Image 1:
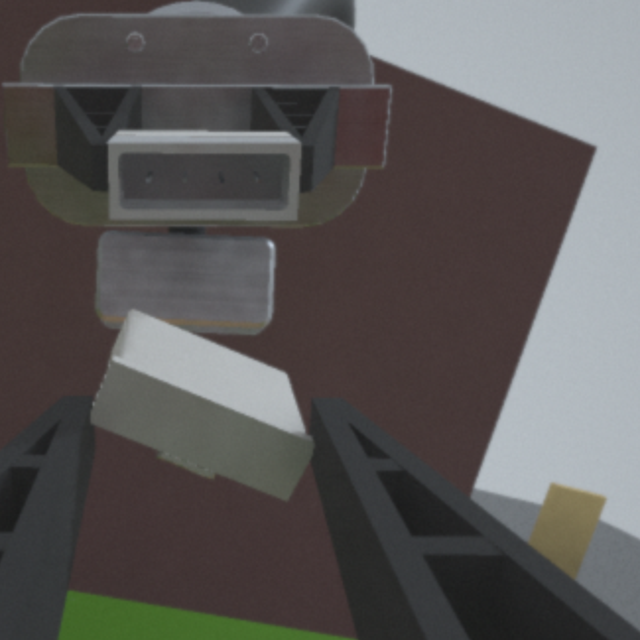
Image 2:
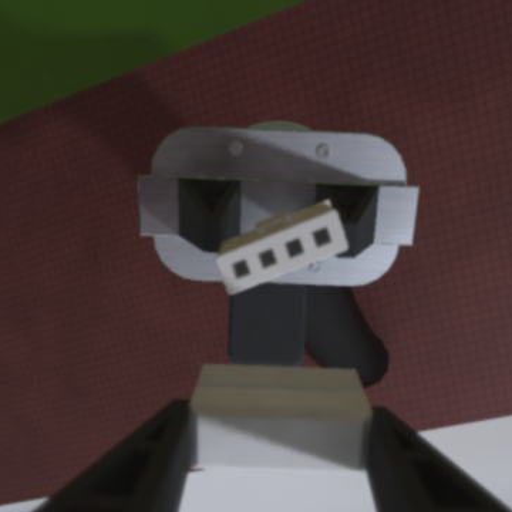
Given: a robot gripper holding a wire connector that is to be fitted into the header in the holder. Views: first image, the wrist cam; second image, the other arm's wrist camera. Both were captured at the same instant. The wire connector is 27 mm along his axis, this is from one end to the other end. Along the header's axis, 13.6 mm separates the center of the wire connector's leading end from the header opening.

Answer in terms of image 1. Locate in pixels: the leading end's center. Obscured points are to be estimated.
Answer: (199, 364)

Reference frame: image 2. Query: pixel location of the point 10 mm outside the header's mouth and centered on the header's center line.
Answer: (278, 378)

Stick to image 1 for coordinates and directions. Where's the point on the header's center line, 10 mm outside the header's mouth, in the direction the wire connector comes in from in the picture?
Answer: (205, 190)

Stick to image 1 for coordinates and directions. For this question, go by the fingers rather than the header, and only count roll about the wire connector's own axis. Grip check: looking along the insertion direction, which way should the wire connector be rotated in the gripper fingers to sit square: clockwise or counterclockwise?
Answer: Counterclockwise

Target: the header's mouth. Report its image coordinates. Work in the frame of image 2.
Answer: (278, 394)

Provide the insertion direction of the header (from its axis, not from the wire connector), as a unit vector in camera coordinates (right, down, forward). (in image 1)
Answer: [0.01, -0.39, 0.92]

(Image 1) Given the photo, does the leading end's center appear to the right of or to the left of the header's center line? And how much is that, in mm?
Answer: left, 1 mm

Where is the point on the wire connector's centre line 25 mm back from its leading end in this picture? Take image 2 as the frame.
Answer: (279, 240)

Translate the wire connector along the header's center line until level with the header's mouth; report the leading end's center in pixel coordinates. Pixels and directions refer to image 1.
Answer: (198, 338)

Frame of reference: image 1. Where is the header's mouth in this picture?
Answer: (203, 181)

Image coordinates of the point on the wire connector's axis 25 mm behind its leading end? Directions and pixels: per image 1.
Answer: (202, 427)

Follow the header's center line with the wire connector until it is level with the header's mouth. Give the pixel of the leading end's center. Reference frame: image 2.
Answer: (281, 263)

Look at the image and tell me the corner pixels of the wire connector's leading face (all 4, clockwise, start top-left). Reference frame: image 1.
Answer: (130, 307), (288, 373), (265, 419), (109, 355)

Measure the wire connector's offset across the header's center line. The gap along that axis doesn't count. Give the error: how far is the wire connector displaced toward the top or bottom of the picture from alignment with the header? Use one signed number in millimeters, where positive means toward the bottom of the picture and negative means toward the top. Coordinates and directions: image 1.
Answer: +26 mm

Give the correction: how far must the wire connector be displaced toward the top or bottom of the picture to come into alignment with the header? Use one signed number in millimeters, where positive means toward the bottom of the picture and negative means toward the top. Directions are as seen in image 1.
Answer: -26 mm

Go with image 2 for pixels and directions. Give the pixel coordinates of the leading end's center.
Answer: (280, 253)

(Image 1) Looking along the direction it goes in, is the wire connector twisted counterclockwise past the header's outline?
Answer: No.

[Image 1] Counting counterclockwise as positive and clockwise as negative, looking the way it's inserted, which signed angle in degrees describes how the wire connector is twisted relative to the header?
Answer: -23°
